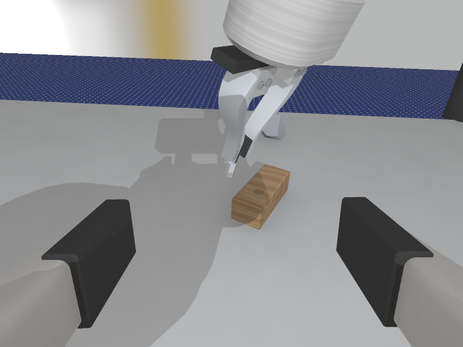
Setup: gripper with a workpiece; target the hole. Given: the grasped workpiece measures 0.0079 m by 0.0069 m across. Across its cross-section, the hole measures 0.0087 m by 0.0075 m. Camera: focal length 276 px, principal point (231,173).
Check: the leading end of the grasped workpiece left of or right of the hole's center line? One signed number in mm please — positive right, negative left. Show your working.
Tip at (228,176), hole at (258,191)
Gap along the axis ≈ 16.0 mm
Pushed straight in, it lands at (228,192)
Its miss has a component of 30.3 px left
Scale that way ≈ 1.17 px/mm
Offset = 30.3 / 1.17 = 25.9 mm
Final answer: -25.9
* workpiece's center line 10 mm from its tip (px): (232,165)
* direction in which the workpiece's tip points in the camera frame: [-0.25, 0.91, 0.34]
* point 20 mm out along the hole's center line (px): (260,172)
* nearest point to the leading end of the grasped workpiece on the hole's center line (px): (260,176)
